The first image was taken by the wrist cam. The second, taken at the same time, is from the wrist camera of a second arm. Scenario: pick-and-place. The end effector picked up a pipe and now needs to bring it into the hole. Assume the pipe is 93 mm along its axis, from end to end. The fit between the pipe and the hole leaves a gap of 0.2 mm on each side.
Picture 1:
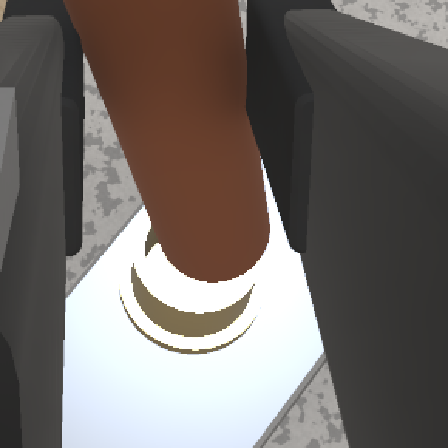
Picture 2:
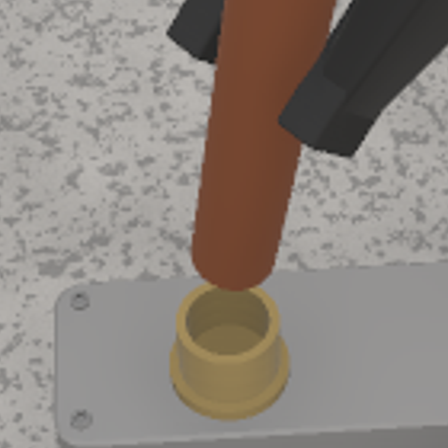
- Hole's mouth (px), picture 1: (197, 250)
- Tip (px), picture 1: (213, 228)
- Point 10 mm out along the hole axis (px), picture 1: (201, 227)
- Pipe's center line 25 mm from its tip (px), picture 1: (195, 159)
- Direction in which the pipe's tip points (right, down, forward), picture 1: [0.21, 0.41, 0.89]
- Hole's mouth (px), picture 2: (227, 320)
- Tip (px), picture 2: (233, 253)
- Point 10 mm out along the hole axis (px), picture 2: (226, 289)
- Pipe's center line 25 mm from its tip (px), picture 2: (247, 176)
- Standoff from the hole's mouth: 17 mm
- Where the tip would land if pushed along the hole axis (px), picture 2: (235, 308)
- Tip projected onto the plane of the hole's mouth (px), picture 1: (205, 267)

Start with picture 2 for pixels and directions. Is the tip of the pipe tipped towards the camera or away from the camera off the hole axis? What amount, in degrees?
7° away

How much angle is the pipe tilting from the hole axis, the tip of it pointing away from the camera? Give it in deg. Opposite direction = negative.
7

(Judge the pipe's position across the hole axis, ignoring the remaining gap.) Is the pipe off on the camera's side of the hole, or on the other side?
the other side

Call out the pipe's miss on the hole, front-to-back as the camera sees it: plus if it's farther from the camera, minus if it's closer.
+3 mm

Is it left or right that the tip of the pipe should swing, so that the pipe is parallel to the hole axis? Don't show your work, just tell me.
Right

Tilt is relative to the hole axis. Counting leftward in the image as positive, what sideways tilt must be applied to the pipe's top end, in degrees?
6°

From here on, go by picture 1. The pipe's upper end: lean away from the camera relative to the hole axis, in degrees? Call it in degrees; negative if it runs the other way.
-2

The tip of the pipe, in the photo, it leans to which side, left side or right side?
right

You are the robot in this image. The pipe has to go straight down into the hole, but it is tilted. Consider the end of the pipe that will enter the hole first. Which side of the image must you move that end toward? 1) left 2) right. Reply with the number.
1

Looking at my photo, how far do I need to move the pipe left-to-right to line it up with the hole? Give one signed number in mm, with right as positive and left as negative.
-2 mm
